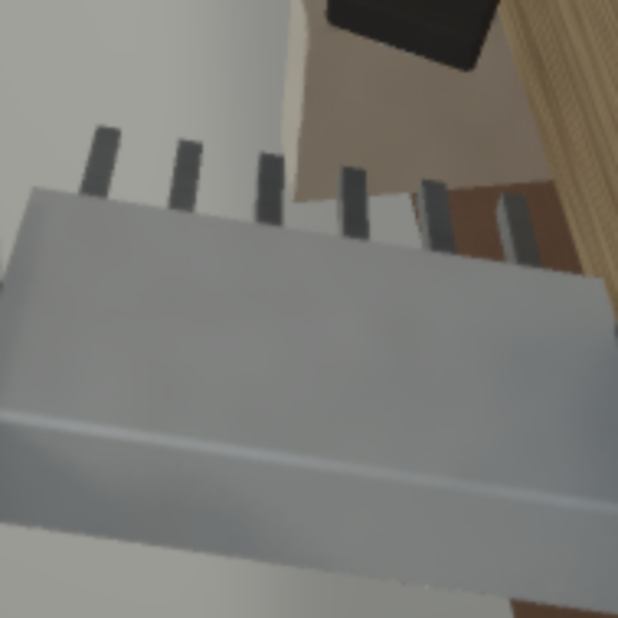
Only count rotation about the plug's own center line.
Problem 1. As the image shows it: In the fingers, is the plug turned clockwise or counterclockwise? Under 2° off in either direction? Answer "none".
clockwise
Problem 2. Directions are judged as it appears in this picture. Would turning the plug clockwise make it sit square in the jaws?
no
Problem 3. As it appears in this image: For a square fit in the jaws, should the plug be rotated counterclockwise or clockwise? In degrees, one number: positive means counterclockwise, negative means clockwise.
+11
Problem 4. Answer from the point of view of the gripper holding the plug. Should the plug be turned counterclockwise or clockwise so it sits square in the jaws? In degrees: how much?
counterclockwise, 11°
